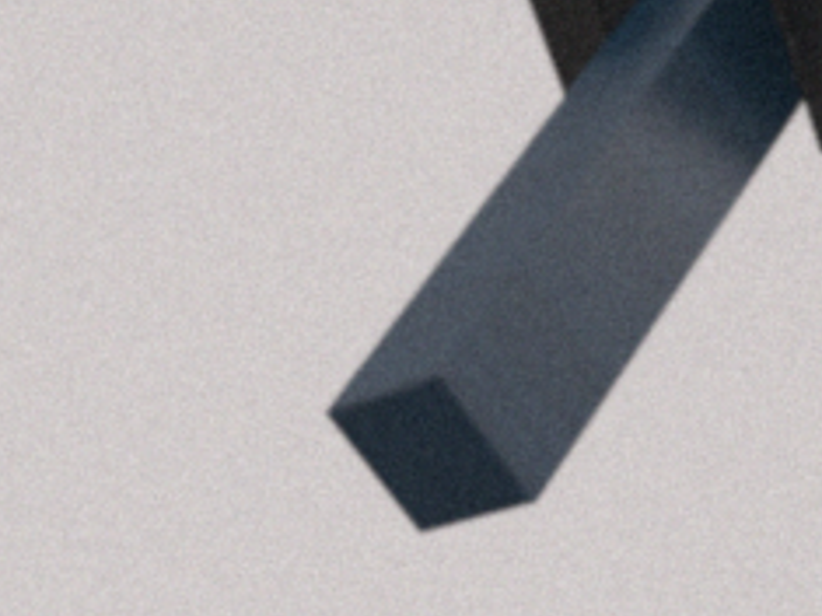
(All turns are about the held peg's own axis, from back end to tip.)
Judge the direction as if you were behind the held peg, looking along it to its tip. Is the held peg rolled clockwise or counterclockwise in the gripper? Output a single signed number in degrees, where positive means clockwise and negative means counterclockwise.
+18
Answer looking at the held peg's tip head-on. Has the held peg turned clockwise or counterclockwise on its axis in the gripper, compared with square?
Counterclockwise
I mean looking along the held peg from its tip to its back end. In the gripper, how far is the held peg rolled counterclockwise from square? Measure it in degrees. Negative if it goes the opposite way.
+18
